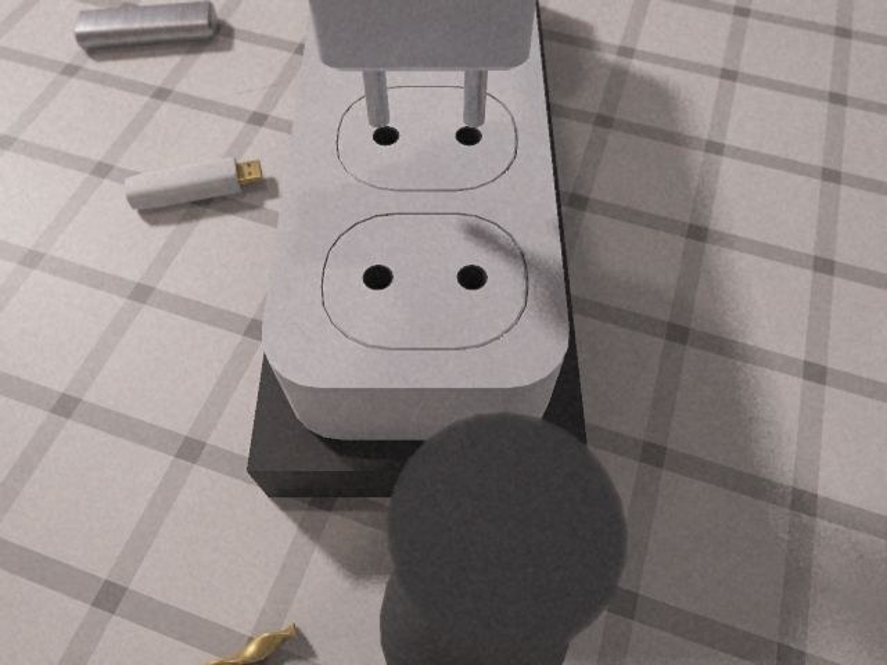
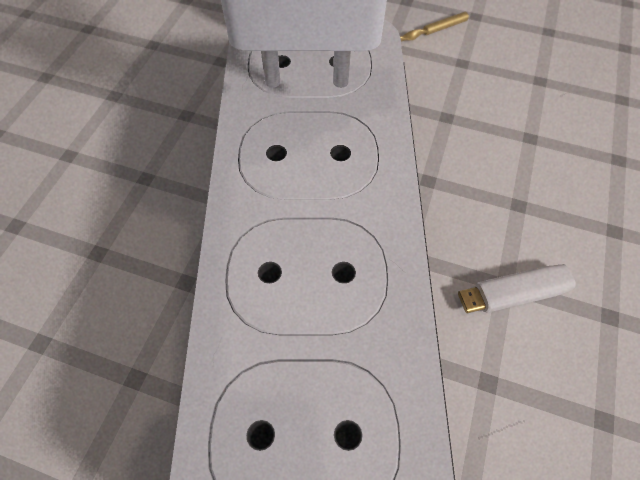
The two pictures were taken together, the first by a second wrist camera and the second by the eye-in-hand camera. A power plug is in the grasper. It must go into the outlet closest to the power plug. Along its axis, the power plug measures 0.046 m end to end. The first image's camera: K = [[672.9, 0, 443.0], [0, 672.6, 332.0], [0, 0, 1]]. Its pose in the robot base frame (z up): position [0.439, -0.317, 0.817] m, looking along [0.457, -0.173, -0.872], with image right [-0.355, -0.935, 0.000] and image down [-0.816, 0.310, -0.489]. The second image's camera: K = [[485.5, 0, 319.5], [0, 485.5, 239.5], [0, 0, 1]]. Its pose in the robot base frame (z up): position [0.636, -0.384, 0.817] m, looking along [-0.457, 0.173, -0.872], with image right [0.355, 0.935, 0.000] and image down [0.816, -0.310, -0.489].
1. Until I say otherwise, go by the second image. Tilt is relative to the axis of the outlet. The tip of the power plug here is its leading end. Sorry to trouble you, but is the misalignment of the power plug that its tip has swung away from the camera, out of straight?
Yes
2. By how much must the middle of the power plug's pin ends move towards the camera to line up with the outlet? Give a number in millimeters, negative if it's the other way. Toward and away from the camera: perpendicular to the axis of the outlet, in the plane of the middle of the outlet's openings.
12
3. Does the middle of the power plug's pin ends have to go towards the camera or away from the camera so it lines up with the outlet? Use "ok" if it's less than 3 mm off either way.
Towards
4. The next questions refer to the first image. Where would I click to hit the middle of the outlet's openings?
(427, 135)
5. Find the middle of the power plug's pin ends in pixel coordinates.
(426, 122)
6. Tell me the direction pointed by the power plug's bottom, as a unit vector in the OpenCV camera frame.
[0.00, 0.53, 0.85]
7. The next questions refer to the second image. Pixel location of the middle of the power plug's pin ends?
(306, 83)
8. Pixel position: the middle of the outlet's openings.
(308, 153)
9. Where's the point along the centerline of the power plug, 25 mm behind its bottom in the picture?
(304, 4)
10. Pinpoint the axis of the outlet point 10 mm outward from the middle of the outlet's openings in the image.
(307, 129)
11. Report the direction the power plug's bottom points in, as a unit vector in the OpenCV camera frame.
[0.00, 0.45, 0.89]
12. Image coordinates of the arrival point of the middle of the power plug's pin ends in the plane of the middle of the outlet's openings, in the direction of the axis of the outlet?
(307, 122)
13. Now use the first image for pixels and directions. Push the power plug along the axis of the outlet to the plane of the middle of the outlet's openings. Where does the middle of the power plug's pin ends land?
(428, 175)
